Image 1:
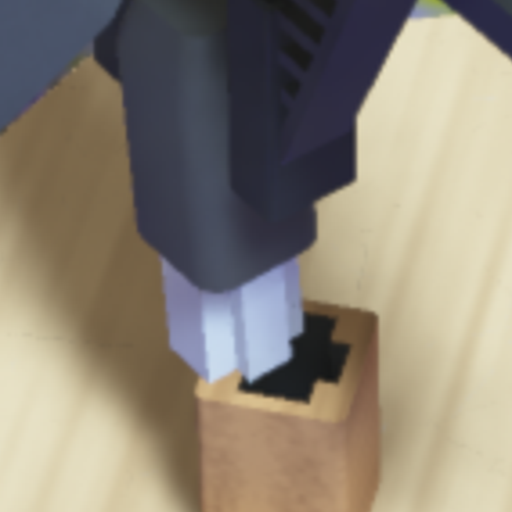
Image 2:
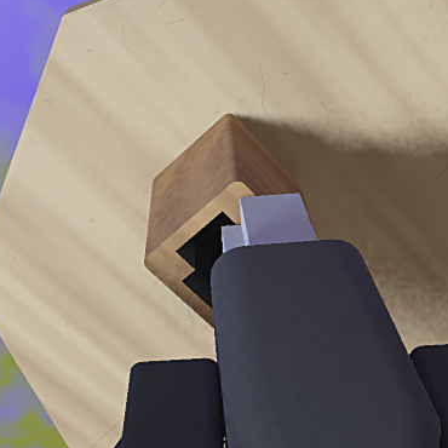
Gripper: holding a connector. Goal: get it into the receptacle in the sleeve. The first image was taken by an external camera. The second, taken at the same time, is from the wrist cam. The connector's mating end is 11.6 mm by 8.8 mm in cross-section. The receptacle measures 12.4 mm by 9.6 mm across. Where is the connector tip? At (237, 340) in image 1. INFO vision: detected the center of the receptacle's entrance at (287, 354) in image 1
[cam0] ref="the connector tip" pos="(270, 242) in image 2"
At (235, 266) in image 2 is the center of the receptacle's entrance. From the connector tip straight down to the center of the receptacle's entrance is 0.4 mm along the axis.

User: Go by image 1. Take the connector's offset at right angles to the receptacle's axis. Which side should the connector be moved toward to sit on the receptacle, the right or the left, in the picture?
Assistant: right
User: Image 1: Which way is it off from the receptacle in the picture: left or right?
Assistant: Left
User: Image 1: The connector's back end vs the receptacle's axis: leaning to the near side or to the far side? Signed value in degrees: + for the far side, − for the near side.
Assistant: 1
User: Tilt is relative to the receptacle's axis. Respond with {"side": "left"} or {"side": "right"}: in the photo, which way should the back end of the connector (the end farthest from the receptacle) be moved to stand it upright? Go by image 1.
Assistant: {"side": "right"}
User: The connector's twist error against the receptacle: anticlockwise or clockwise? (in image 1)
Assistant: The twist error is clockwise.
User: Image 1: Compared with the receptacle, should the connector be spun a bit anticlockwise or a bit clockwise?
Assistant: anticlockwise
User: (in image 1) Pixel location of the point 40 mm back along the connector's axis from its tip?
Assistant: (209, 45)
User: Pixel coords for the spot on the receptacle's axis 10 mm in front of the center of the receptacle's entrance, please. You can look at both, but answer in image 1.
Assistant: (285, 283)
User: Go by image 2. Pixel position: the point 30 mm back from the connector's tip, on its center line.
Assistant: (311, 395)
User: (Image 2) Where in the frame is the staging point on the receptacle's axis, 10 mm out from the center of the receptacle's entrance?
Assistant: (239, 311)
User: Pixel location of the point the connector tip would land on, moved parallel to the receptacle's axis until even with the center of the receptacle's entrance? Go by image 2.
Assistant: (270, 240)
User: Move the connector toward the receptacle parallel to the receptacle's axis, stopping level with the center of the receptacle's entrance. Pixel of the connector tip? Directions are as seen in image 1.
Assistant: (237, 343)
